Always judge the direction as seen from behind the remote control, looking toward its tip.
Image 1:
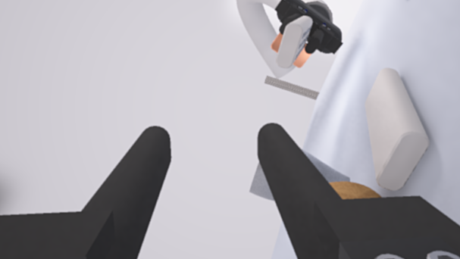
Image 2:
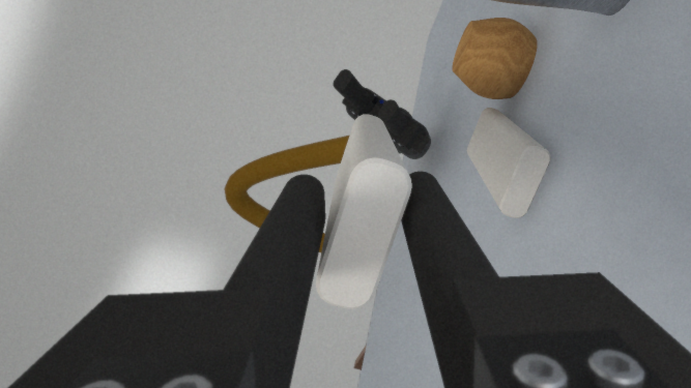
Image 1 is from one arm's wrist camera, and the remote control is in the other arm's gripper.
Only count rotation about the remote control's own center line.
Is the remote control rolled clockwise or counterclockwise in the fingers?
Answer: Clockwise
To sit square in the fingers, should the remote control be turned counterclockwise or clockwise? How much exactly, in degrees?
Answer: Counterclockwise, 19°
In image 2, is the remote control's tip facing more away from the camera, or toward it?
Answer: Away
